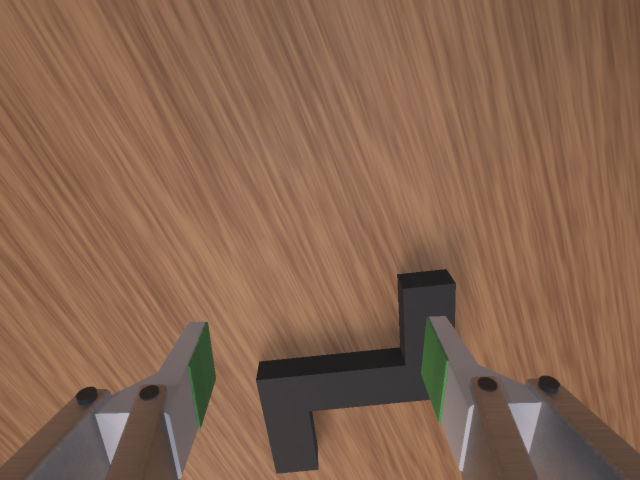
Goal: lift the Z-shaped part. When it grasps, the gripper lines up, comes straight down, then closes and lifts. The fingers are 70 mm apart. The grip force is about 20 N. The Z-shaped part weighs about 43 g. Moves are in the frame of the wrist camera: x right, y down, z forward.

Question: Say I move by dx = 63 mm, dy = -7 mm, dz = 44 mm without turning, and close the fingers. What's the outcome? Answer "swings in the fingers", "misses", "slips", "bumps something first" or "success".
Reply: success

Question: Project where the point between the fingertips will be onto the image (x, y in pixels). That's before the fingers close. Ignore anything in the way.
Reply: (462, 305)

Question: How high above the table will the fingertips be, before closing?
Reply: 7 mm
